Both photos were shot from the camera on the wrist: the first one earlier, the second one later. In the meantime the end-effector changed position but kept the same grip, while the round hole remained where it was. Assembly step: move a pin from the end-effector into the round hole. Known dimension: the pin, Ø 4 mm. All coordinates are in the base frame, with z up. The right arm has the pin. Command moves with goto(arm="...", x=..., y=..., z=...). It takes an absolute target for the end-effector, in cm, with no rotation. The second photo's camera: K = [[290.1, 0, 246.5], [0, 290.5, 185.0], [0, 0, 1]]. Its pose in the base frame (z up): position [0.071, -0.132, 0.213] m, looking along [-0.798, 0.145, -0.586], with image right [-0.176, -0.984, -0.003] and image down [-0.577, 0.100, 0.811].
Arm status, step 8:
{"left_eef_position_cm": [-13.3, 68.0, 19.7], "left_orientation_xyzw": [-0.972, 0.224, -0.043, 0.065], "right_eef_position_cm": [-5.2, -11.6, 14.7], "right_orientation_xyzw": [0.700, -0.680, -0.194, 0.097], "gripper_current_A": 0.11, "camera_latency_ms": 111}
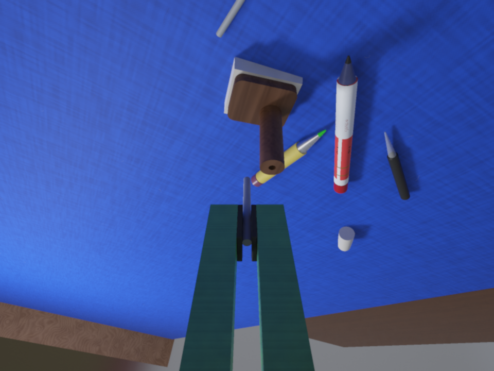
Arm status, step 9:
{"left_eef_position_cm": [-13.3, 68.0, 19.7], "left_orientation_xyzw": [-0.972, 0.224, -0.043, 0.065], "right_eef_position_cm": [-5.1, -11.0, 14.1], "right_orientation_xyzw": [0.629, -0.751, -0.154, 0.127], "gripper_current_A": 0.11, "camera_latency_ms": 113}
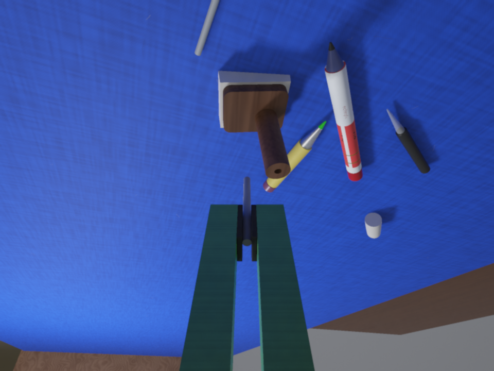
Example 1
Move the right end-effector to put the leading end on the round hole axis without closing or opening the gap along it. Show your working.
Now at [-5.1, -11.0, 14.1]
Move by [-0.2, -1.9, -0.2]
x: -5.1 - 0.2 = -5.3
y: -11.0 - 1.9 = -12.9
z: 14.1 - 0.2 = 13.9
Answer: goto(arm="right", x=-5.3, y=-12.9, z=13.9)
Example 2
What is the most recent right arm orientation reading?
[0.629, -0.751, -0.154, 0.127]
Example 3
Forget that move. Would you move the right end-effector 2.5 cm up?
goto(arm="right", x=-5.1, y=-11.0, z=16.6)
